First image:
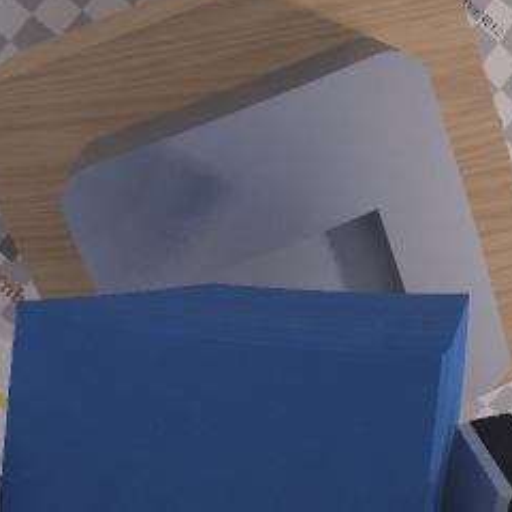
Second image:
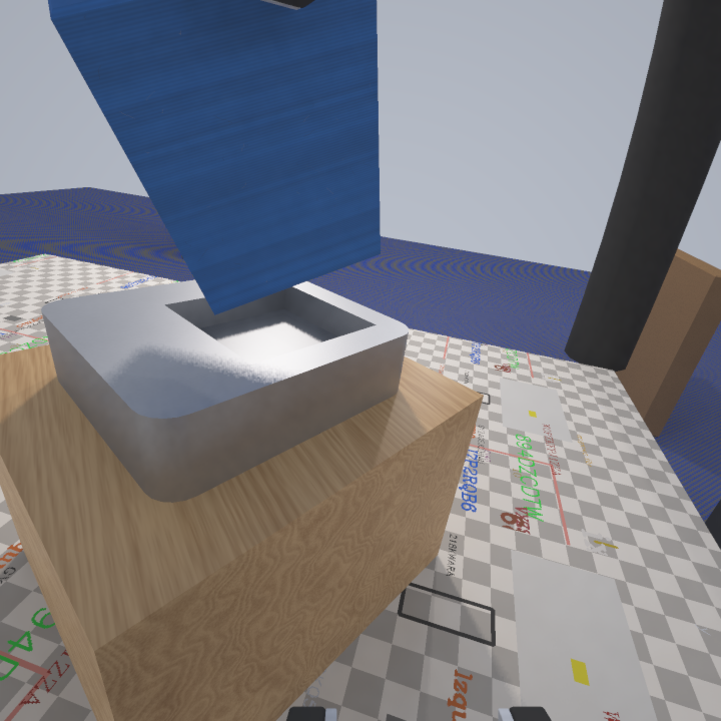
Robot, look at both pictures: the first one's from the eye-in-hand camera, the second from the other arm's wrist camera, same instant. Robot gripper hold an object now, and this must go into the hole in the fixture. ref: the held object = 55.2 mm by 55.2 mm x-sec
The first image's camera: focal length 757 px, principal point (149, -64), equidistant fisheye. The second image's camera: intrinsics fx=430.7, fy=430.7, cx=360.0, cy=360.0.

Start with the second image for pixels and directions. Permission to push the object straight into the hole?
No. Swing the object's back end 14 deg to the right and 30 deg away from the viewer, pivoting on its leading end. Twist it 21 deg anticlockwise, as seen from its back end. Then slide it straight in.
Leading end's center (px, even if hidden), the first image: (327, 415)
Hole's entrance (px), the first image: (302, 346)
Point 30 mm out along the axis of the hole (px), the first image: (325, 413)
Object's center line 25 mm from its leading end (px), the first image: (297, 445)
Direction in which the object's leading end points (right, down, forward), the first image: [0.42, 0.37, 0.83]
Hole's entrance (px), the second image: (272, 315)
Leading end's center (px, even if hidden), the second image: (273, 231)
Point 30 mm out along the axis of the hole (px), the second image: (274, 234)
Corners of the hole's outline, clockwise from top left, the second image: (164, 304), (285, 283), (376, 325), (251, 364)
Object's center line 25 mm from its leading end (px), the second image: (254, 165)
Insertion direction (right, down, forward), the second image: [-0.11, 0.88, 0.46]
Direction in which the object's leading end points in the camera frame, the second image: [0.05, 0.52, 0.85]
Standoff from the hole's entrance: 0.0311 m
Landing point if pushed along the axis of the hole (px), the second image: (271, 315)
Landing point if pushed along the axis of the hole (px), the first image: (303, 346)

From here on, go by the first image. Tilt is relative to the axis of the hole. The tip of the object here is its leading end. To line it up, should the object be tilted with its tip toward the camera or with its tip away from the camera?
Tilt it 29° with its tip toward the camera.
